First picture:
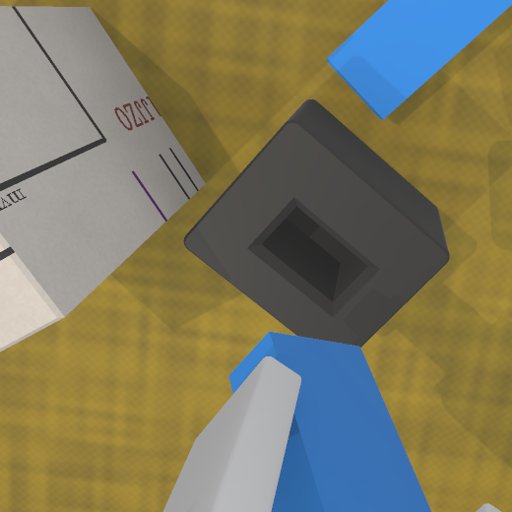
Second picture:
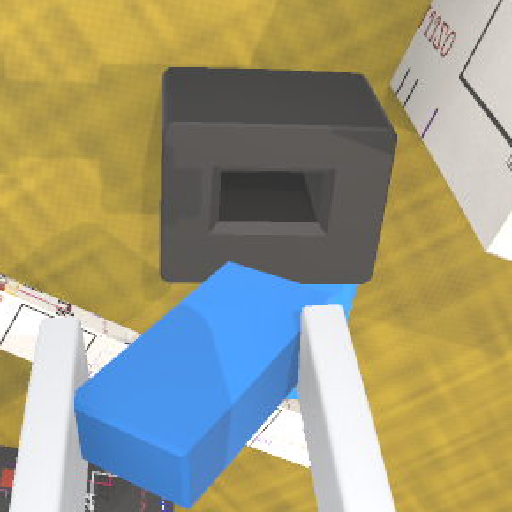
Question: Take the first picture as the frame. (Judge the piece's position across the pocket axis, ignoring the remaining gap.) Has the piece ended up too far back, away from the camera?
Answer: Yes

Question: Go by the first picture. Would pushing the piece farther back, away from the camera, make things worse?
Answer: Yes

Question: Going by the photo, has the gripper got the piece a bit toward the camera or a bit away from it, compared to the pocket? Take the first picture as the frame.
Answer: A bit away from the camera, 1.6 mm.

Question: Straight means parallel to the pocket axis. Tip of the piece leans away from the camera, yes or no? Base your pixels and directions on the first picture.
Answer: No

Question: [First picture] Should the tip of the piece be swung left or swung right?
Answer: It should be swung right.

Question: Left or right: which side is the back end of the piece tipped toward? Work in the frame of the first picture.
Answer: Right

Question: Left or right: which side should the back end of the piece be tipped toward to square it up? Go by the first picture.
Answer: Left

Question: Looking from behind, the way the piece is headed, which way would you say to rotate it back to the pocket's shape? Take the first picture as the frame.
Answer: Clockwise.

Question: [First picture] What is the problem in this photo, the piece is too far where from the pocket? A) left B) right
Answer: B

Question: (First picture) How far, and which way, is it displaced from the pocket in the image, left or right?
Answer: 2.0 mm right

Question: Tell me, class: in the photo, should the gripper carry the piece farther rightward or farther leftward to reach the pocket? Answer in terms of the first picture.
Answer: It should carry it farther leftward.
